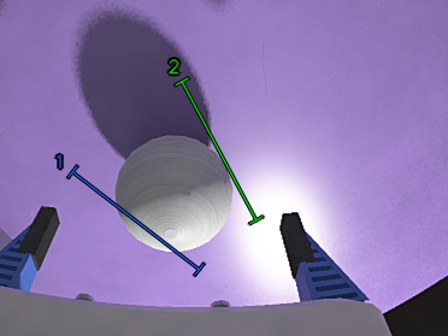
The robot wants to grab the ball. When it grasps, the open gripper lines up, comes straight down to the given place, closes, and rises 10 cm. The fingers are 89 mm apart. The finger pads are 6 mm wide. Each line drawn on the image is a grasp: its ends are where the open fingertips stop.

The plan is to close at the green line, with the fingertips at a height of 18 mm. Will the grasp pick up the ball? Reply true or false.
false
